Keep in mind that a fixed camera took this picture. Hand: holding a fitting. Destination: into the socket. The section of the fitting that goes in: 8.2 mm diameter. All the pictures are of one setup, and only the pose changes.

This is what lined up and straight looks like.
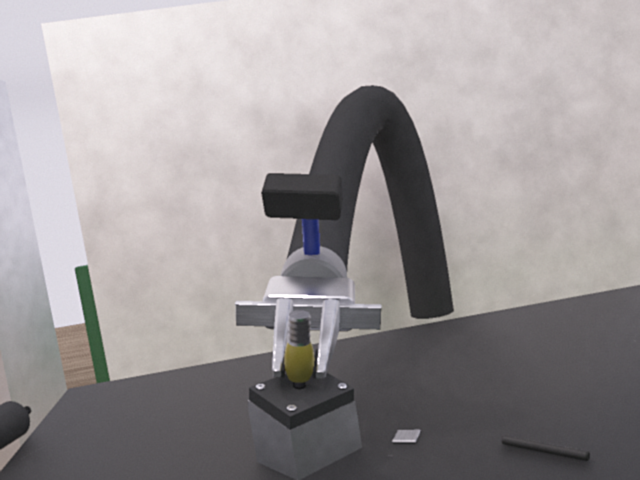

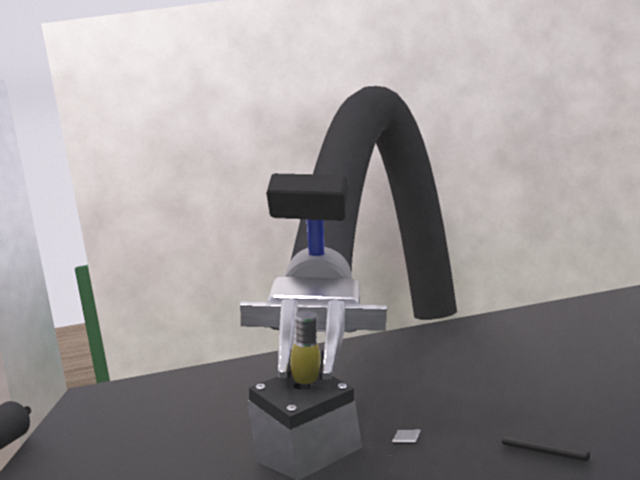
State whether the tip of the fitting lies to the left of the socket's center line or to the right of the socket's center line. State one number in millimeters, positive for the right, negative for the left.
+4
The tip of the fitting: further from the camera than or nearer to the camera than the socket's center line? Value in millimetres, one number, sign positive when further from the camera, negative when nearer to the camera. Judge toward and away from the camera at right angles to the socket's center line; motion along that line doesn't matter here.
-2
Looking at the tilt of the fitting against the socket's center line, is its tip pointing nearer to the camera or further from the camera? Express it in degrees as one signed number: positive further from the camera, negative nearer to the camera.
-2
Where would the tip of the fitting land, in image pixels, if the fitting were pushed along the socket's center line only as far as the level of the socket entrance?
[305, 387]

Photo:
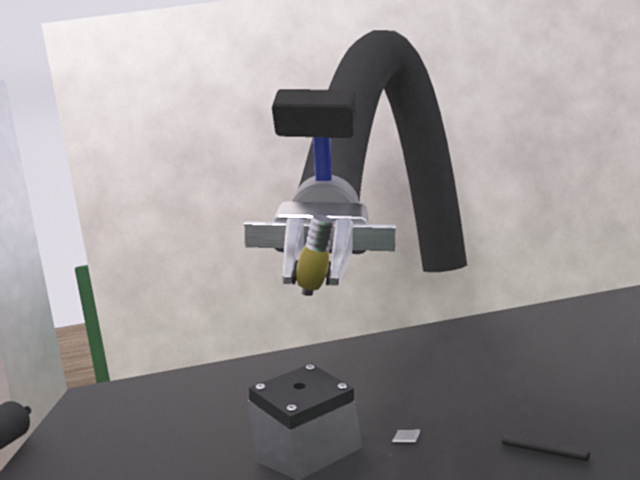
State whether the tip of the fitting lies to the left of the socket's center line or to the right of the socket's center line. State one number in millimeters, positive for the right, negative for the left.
+5
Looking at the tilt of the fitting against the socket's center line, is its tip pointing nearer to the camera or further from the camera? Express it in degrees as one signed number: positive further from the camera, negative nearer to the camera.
+1
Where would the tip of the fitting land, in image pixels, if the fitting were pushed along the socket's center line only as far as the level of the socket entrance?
[306, 385]

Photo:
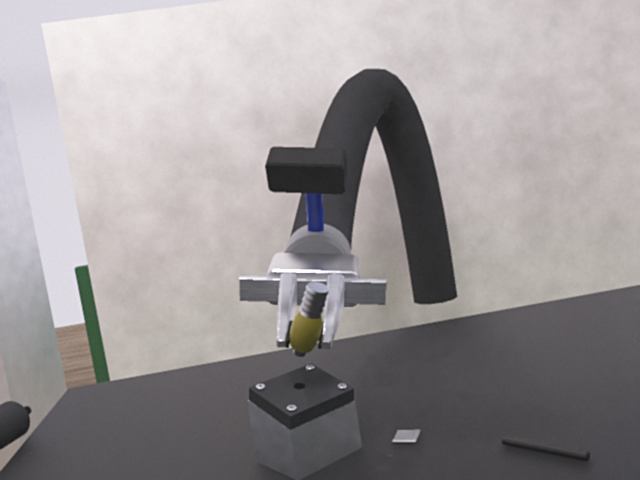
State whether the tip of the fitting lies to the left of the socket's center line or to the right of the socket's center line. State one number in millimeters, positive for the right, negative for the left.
0
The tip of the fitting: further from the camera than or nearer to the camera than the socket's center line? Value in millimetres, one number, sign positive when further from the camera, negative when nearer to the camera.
+2
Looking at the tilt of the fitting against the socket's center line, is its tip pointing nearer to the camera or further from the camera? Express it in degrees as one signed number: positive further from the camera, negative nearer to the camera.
+7
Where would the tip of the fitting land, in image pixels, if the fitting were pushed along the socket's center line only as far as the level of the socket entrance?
[299, 384]

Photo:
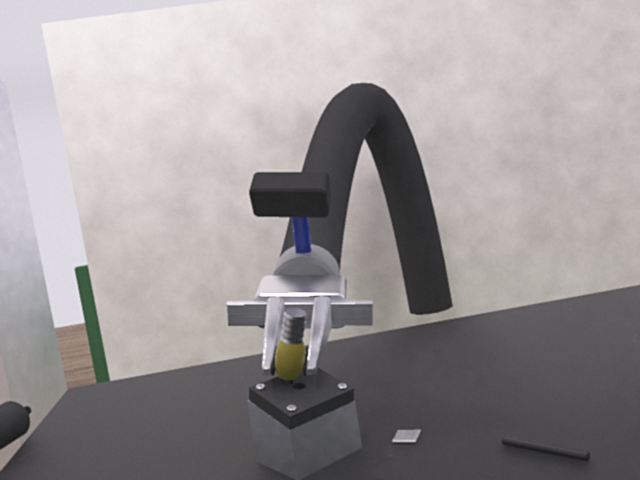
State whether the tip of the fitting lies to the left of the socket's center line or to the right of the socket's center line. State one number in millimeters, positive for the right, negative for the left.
-8
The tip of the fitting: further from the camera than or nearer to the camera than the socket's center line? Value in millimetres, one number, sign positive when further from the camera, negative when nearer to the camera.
+1
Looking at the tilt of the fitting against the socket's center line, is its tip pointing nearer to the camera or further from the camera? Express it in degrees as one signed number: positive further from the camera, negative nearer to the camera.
+1
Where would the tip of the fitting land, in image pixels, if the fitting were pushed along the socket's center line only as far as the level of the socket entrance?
[286, 385]

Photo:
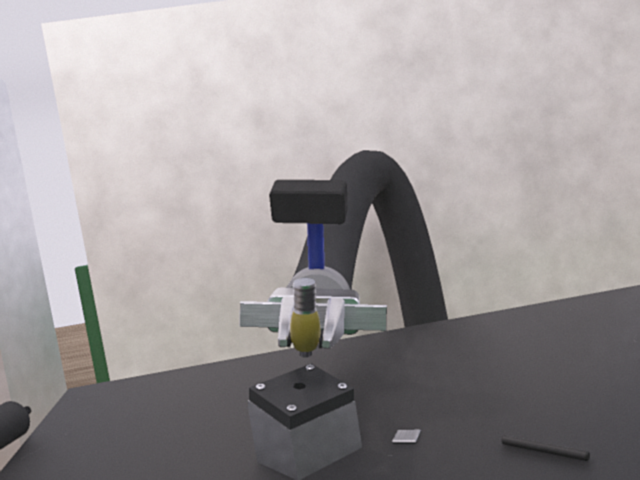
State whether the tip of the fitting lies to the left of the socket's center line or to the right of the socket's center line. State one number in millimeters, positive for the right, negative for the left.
+4
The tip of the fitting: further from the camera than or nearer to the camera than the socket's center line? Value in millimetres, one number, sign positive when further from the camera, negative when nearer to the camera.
-2
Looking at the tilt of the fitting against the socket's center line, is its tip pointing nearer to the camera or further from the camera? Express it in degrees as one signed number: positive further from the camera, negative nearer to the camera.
0
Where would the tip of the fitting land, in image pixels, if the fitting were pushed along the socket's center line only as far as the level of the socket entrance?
[305, 387]

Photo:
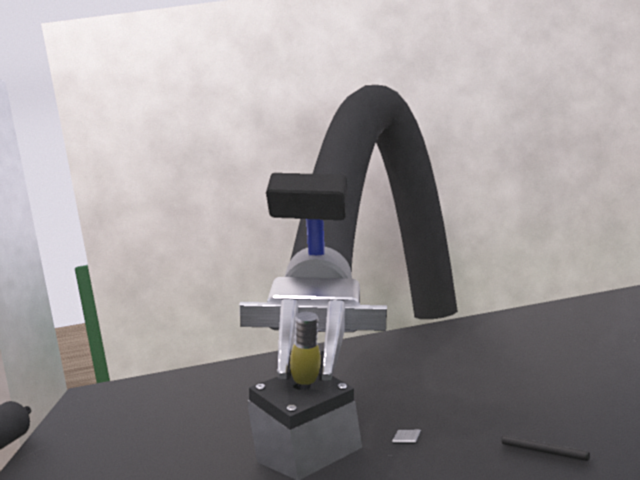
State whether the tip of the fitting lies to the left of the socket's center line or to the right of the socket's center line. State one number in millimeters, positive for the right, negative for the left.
+3
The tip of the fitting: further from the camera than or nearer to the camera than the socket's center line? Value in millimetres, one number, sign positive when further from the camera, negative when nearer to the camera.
-5
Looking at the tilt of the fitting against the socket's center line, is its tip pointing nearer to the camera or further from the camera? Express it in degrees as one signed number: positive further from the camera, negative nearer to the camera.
+2
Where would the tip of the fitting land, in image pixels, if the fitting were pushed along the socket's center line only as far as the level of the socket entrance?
[304, 389]

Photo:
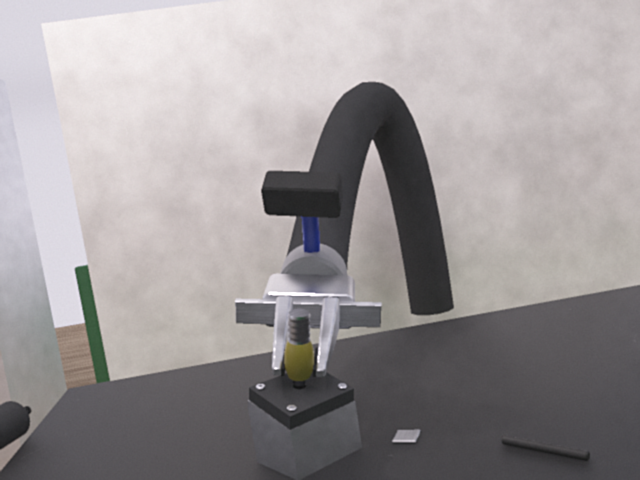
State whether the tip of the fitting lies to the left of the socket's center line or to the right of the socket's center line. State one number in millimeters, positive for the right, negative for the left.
0
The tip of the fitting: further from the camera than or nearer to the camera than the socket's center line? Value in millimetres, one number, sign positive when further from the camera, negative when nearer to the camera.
0
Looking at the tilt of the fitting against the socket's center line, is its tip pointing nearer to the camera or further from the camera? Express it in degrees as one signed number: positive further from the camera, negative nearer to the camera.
0
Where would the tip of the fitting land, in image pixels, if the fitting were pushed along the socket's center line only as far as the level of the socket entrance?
[299, 386]
